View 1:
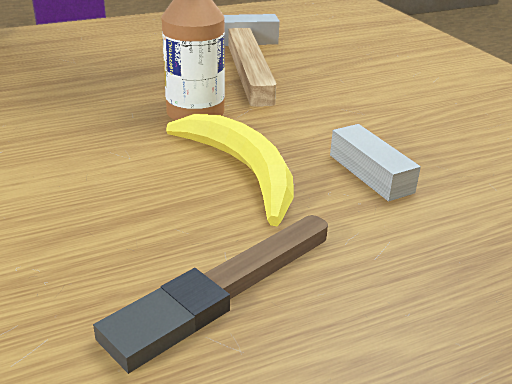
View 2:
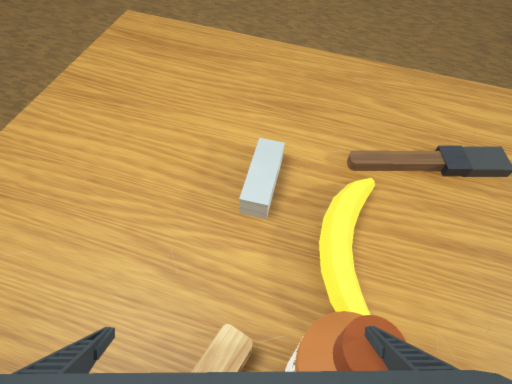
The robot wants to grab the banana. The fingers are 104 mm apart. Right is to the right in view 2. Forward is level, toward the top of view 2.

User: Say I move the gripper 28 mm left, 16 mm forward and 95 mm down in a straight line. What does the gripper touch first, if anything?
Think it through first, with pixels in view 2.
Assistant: Path of the gripper's tip: (241, 331) to (199, 343)
Height above the table: 133 mm to 38 mm
After 3 mm, a finger hits the bottle at (364, 336).
Answer: The bottle
